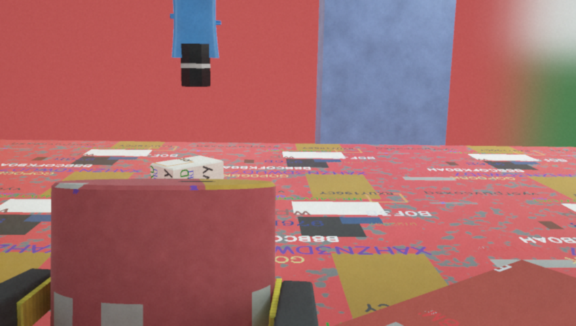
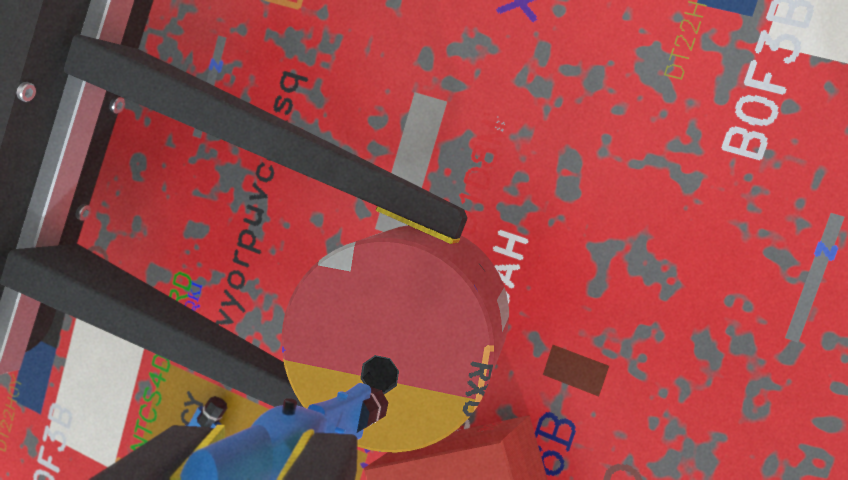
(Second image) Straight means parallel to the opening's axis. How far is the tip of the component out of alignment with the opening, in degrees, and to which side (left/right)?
9.8 degrees, right
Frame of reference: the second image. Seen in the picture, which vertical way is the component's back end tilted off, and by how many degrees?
Up, 3.2°
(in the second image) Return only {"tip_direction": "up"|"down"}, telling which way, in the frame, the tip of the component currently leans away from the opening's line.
{"tip_direction": "down"}
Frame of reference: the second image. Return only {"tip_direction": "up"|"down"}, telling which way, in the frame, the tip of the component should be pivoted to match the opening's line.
{"tip_direction": "up"}
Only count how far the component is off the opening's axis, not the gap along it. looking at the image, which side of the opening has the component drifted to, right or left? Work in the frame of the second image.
right
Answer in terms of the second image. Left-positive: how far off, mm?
-3.4 mm
